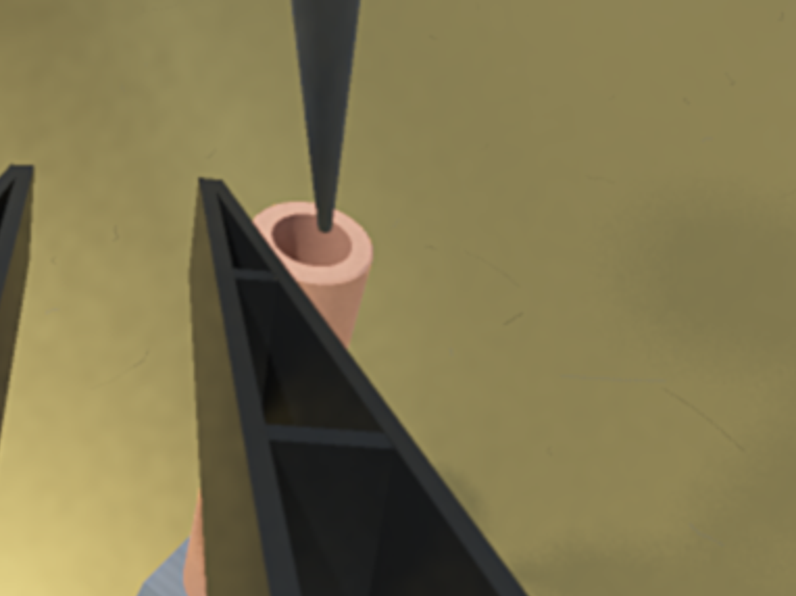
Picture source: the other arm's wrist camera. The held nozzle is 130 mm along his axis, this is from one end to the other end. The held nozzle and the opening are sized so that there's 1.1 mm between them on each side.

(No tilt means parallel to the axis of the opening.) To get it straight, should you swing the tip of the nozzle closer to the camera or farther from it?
closer

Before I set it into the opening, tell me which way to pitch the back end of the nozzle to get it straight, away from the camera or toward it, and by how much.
Away from the camera by 15°

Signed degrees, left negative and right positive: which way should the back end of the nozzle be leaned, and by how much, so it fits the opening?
+8°

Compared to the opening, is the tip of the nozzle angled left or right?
Right.

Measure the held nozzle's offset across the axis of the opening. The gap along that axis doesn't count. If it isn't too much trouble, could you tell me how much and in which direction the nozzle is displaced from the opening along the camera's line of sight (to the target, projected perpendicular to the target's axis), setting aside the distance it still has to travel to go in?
15.1 mm toward the camera

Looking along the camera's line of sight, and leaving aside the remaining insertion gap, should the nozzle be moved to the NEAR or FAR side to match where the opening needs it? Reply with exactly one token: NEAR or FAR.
FAR

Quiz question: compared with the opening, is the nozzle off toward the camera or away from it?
Toward it
